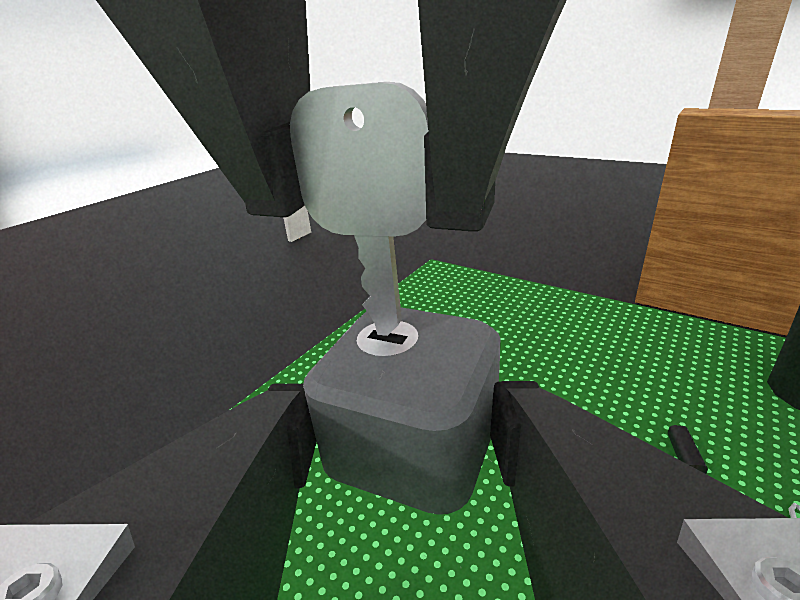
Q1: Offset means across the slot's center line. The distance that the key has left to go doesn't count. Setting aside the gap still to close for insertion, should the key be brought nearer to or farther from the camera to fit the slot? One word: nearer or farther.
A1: nearer
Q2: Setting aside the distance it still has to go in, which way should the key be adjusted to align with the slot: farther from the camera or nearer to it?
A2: Nearer
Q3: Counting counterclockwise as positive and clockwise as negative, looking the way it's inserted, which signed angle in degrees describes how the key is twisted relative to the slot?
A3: 5°
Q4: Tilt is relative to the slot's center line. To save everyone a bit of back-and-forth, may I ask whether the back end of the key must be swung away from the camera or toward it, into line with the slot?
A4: Toward
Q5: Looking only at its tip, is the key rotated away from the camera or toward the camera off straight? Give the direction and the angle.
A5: Toward the camera, 2°
